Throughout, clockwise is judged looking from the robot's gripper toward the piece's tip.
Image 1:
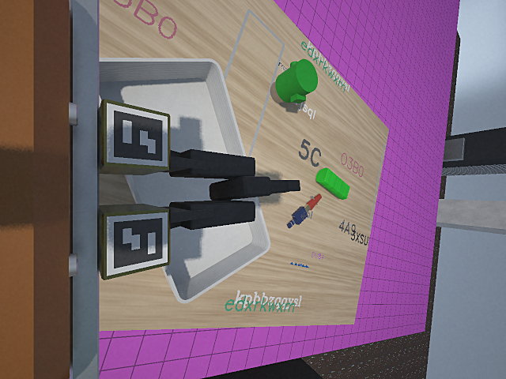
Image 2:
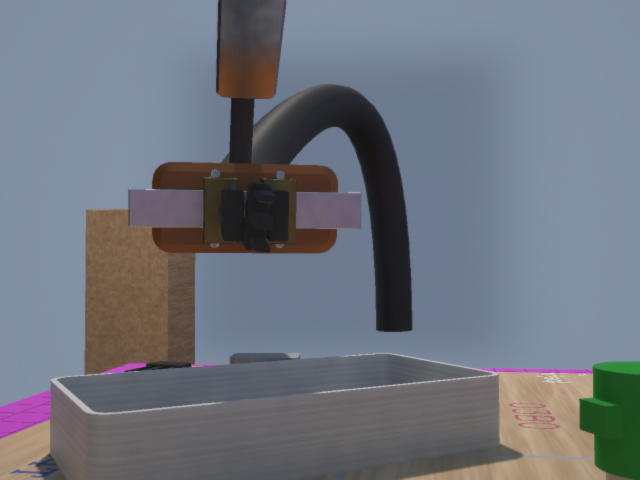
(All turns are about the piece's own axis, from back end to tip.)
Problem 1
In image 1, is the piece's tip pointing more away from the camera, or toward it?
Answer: Away
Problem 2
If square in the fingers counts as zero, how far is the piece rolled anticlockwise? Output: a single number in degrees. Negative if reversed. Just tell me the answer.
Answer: 6
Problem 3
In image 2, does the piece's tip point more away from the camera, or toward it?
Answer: Toward
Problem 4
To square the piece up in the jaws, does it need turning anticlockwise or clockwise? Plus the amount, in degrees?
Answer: 6 degrees clockwise
